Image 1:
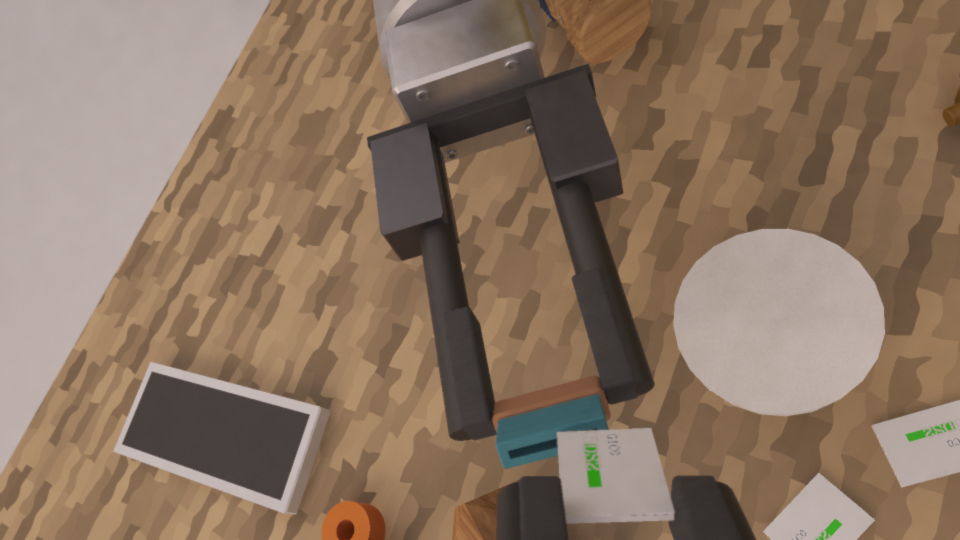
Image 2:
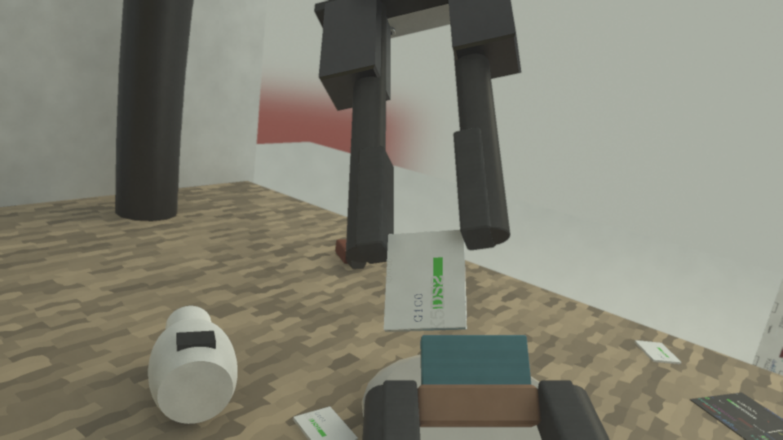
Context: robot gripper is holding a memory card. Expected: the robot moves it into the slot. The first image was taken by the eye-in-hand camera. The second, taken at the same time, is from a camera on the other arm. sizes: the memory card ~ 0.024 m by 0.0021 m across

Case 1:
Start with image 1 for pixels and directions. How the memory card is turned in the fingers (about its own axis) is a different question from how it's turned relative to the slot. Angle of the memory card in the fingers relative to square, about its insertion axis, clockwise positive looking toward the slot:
-4.3°

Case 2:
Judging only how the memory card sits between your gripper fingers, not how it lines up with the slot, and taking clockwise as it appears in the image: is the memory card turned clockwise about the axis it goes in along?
No

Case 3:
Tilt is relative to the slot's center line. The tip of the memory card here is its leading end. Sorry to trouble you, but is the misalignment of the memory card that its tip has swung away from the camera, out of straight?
No

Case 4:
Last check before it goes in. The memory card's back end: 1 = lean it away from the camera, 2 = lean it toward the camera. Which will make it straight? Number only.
2

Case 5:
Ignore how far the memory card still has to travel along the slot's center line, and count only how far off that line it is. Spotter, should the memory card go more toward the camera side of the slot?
No

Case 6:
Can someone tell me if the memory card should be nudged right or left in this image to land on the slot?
It should be nudged left.

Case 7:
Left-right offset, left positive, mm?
-13.4 mm

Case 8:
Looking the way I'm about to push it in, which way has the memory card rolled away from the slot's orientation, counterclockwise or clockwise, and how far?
Clockwise, 12.5°.

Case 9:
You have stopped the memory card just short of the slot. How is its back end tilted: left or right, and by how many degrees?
Left, 1.5°

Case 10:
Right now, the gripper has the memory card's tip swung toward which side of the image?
Right
